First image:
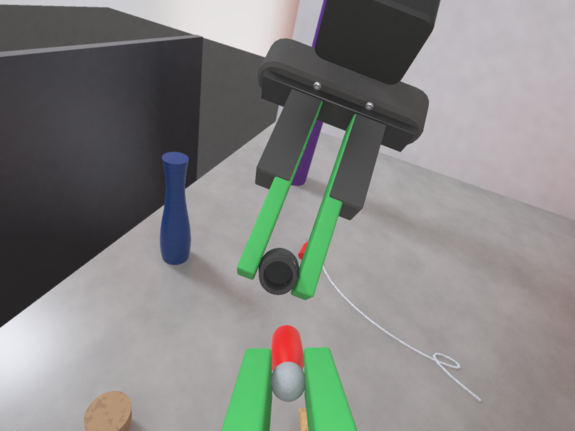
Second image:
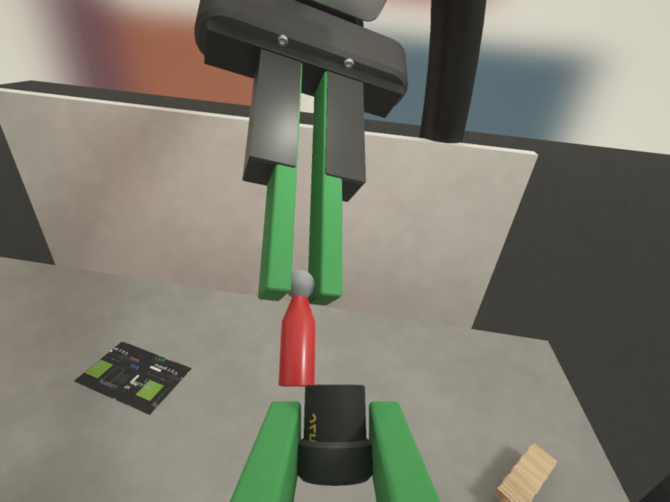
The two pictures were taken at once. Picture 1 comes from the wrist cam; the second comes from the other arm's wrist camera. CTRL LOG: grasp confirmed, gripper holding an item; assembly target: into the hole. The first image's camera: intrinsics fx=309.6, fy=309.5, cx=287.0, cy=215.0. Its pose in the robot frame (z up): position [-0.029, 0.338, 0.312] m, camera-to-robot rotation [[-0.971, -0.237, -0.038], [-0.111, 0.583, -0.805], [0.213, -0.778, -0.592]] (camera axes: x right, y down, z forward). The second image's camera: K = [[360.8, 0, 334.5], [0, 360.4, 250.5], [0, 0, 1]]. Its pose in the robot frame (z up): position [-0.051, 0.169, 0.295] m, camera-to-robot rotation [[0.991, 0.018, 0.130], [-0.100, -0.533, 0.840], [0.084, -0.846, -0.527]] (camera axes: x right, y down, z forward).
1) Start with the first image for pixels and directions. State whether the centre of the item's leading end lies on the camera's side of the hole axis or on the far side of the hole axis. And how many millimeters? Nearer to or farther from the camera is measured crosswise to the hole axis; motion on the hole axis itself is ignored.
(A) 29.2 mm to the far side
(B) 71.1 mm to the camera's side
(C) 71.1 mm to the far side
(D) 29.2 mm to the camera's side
A

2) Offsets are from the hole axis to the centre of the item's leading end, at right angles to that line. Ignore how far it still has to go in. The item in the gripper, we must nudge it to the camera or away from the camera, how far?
To the camera, 29.2 mm.

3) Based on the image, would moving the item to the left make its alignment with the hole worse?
No

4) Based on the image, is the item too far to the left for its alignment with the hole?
No

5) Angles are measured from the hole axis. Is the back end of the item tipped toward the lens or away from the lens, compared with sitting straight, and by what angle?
Toward the lens, 2°
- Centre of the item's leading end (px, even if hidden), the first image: [286, 339]
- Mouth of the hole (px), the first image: [278, 275]
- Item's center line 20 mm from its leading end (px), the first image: [287, 357]
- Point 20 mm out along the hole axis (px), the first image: [276, 285]
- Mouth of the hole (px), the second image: [334, 385]
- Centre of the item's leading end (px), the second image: [296, 386]
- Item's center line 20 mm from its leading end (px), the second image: [298, 331]
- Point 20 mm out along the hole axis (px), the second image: [334, 318]
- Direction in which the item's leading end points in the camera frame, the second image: [0.00, 0.94, -0.34]
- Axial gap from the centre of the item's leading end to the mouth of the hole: 0.3 mm
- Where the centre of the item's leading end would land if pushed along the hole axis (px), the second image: [296, 387]
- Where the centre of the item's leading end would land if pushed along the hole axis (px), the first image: [286, 339]

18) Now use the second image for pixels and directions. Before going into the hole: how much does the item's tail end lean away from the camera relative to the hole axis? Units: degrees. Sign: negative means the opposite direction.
-2

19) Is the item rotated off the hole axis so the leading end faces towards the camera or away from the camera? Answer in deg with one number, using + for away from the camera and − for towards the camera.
2

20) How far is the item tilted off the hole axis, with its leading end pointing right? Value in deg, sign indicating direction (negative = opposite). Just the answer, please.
0
